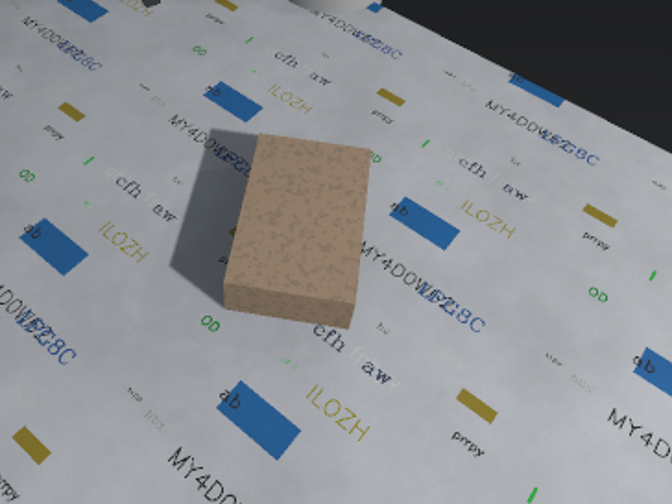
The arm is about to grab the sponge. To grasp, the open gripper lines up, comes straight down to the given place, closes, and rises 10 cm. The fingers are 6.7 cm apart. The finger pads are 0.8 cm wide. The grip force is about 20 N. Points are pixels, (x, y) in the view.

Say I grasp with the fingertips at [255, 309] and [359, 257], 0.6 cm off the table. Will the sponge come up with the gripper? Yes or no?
No
